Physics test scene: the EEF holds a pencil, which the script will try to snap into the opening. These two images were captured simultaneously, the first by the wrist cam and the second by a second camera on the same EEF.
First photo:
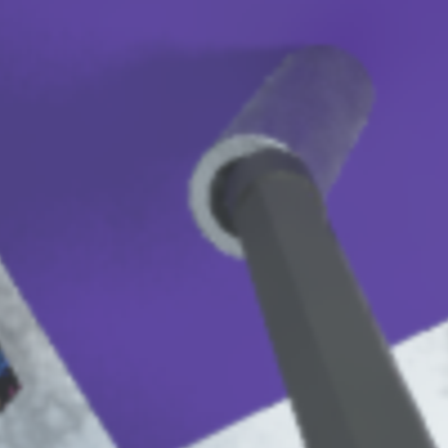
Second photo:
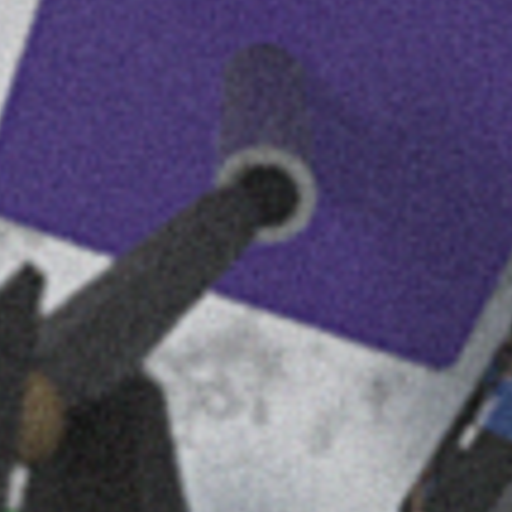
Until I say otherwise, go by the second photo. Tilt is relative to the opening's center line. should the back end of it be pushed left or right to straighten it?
right
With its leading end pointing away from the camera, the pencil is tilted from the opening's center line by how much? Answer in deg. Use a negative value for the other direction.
13
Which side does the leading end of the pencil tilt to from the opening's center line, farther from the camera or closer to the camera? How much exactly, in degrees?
Farther, 13°
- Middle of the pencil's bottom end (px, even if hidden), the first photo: [269, 189]
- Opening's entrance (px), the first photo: [251, 199]
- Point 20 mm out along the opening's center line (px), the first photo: [218, 249]
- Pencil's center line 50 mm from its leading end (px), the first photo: [331, 348]
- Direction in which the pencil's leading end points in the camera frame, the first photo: [-0.30, -0.32, 0.90]
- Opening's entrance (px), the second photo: [265, 196]
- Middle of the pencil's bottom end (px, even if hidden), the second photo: [227, 218]
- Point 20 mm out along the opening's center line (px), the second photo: [266, 252]
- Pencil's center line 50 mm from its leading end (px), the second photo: [143, 296]
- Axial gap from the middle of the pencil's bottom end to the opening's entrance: 9.4 mm
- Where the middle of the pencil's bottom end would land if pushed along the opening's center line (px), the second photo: [228, 194]
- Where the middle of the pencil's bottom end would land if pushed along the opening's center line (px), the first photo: [283, 167]
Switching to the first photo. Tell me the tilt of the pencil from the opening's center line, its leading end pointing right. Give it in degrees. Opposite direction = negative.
-17
